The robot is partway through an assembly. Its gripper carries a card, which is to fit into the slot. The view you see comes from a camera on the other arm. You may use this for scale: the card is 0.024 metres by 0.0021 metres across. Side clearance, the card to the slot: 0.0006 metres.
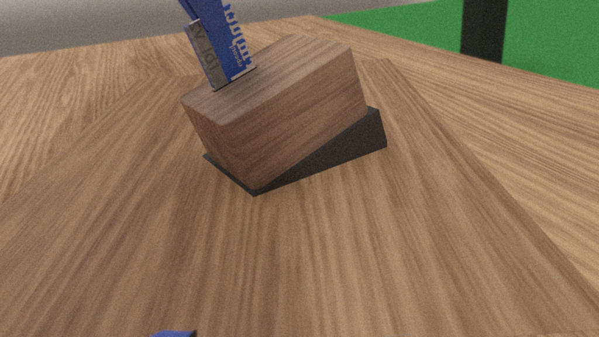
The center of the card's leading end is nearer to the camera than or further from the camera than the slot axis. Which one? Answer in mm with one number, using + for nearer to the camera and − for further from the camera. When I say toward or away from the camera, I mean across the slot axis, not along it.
0.3
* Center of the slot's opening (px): [235, 78]
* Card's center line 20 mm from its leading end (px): [218, 40]
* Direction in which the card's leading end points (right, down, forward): [0.31, 0.78, 0.55]
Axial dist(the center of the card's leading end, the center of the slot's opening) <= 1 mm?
Yes
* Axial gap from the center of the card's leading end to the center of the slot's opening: 0.2 mm
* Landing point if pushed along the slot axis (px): [235, 78]
